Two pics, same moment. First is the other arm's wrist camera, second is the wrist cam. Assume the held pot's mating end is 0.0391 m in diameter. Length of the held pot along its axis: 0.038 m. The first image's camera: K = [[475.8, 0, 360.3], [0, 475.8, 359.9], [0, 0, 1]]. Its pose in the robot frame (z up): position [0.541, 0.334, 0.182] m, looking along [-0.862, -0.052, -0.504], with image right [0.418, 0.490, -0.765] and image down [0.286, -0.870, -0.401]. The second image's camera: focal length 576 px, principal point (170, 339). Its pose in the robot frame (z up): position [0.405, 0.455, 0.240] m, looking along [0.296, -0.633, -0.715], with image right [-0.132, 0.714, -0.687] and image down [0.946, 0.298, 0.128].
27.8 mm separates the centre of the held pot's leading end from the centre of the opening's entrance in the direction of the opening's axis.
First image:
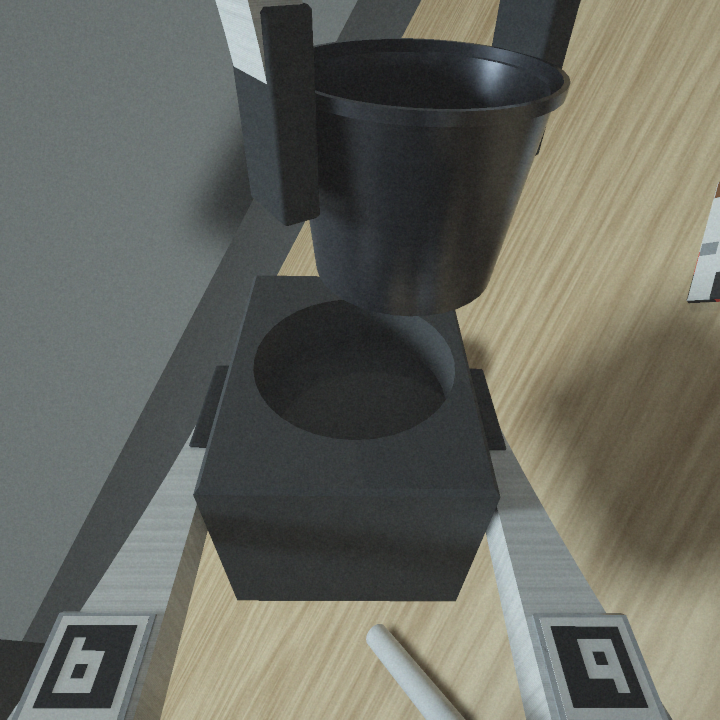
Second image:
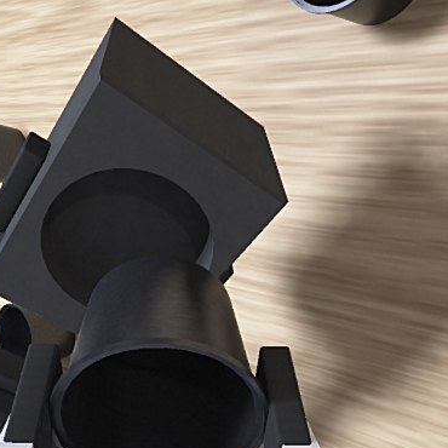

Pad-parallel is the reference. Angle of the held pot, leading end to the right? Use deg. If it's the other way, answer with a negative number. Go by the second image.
0
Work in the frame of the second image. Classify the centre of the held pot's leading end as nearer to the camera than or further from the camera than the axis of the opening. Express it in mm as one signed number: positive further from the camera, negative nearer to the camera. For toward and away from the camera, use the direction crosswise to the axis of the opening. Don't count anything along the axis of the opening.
2.9
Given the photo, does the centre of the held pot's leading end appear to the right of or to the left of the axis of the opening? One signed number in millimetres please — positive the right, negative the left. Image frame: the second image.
10.5
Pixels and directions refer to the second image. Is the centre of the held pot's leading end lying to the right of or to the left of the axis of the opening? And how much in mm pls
Right, 10.5 mm
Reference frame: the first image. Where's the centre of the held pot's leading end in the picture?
(403, 262)
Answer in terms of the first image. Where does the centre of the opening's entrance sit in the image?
(354, 359)
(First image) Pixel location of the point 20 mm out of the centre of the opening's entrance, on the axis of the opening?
(355, 296)
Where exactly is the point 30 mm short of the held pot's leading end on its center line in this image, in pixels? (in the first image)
(416, 120)
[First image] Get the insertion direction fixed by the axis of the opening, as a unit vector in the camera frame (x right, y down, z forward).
[-0.02, 0.72, 0.69]
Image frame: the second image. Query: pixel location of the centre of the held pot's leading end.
(160, 316)
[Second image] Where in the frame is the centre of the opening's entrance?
(127, 249)
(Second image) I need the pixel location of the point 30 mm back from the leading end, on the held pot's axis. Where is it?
(159, 397)
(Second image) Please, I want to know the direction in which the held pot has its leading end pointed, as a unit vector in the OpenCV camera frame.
[0.00, -0.66, 0.75]
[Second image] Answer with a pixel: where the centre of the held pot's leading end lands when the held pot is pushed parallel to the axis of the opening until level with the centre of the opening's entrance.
(161, 260)
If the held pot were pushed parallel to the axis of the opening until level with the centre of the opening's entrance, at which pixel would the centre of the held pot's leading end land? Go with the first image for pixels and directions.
(394, 352)
